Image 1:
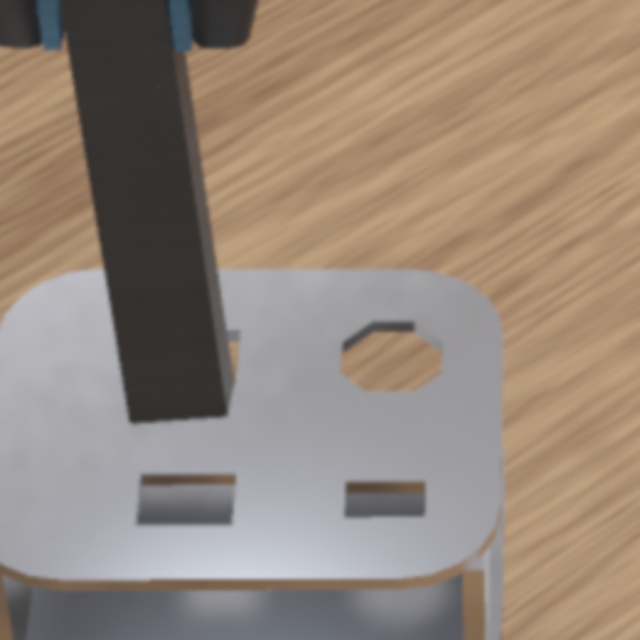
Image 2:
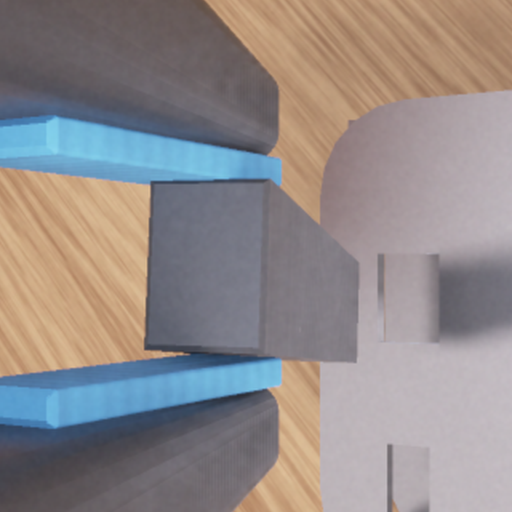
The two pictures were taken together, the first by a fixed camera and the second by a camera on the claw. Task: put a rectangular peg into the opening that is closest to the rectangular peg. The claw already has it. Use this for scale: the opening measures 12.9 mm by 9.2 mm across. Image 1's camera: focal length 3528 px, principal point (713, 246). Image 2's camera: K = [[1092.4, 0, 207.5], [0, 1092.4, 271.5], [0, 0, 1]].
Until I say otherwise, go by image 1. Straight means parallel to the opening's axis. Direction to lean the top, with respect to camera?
Toward the camera.
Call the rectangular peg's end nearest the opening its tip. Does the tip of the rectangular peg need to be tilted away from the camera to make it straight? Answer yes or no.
yes
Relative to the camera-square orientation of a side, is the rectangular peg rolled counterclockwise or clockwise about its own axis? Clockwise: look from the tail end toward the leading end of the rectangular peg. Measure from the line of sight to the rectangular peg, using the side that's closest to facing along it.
clockwise
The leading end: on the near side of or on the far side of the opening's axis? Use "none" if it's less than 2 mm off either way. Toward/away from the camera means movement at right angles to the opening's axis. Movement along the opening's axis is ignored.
near side
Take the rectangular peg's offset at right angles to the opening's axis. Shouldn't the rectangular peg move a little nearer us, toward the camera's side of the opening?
No
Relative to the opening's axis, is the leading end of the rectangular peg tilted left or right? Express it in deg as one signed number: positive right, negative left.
3
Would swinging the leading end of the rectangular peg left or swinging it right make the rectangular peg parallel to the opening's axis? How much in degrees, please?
3° left
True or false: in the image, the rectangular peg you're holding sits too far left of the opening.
False
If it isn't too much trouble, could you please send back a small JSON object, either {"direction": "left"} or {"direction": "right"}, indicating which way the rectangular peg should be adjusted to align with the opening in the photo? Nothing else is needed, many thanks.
{"direction": "left"}
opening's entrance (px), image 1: (185, 499)
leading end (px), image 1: (182, 405)
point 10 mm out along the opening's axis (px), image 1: (180, 448)
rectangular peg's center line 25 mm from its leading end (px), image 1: (155, 231)
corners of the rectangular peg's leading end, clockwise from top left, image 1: (140, 393), (231, 386), (225, 417), (133, 424)
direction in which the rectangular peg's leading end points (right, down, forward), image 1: [0.07, 0.89, 0.45]
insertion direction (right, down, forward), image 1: [-0.03, 0.72, 0.70]
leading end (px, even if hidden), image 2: (323, 312)
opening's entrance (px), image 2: (408, 298)
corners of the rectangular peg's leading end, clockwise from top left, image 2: (293, 265), (356, 266), (354, 359), (290, 357)
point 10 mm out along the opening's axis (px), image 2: (381, 299)
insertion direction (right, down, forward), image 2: [0.52, 0.00, 0.85]
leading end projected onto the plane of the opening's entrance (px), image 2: (387, 307)
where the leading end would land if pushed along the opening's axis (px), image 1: (194, 517)
